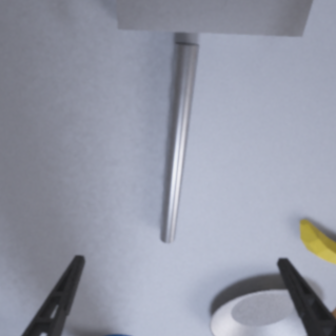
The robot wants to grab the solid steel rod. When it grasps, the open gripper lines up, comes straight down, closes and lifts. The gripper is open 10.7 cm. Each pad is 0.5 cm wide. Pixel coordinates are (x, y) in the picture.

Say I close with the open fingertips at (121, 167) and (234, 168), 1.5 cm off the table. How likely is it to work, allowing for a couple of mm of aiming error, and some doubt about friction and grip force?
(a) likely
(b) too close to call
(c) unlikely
b
